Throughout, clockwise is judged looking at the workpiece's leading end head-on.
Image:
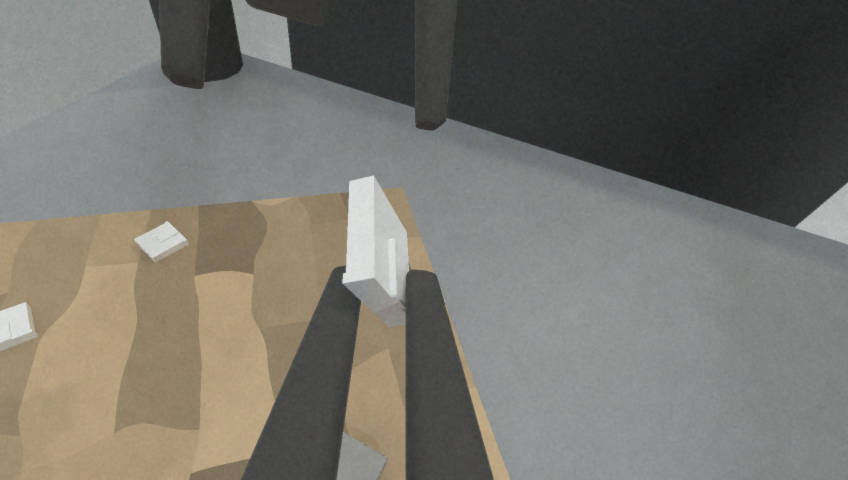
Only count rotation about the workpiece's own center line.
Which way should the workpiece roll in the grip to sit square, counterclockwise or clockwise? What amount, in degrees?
21 degrees counterclockwise
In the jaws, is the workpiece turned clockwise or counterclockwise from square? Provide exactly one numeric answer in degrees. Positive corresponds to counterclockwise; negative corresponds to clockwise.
-21
